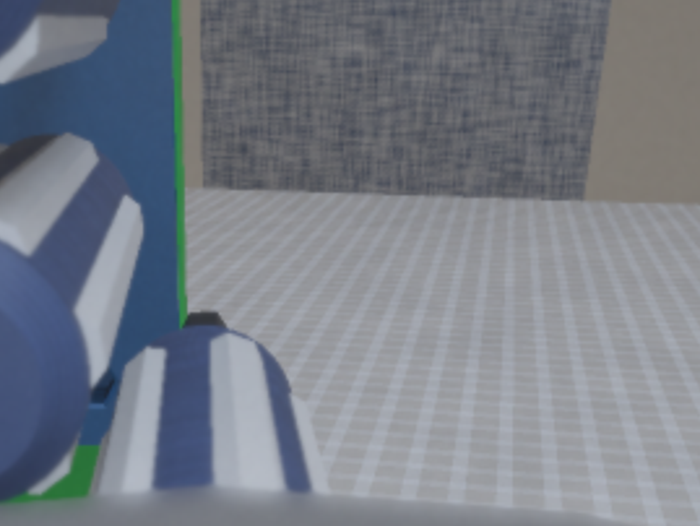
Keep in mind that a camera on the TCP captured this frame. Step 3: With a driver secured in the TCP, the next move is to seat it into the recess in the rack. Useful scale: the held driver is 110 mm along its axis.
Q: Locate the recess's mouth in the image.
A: (88, 382)

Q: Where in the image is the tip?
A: (204, 334)

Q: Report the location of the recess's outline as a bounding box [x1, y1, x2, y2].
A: [63, 360, 113, 404]

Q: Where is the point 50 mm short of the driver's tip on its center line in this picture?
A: (206, 452)

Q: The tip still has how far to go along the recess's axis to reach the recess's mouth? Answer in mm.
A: 14 mm

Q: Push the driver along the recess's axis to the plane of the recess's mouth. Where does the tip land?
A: (204, 312)

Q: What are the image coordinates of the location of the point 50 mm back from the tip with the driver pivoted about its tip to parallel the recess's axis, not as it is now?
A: (206, 452)

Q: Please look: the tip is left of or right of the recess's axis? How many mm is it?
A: right, 17 mm

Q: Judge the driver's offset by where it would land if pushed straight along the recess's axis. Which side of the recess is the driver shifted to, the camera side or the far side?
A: The camera side, 15 mm.

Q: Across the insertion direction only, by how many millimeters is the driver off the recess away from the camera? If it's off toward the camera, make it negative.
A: -15 mm
